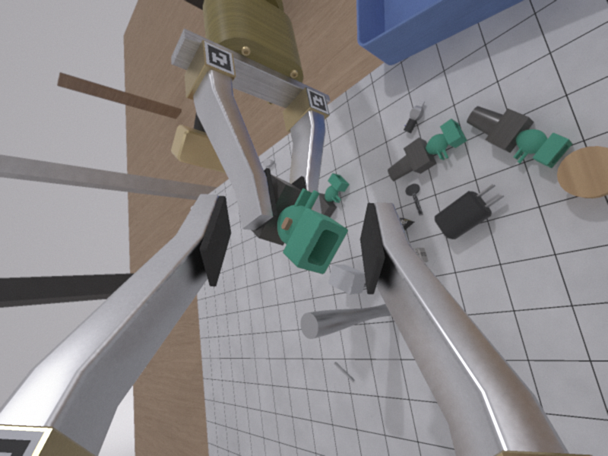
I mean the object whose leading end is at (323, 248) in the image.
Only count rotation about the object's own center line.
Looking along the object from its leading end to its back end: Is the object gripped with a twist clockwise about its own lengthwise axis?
Yes

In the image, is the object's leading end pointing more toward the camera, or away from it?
Toward

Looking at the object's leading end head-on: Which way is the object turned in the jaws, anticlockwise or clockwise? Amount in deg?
Clockwise, 11°

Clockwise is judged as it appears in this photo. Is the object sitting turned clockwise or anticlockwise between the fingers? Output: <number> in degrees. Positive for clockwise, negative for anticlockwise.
11
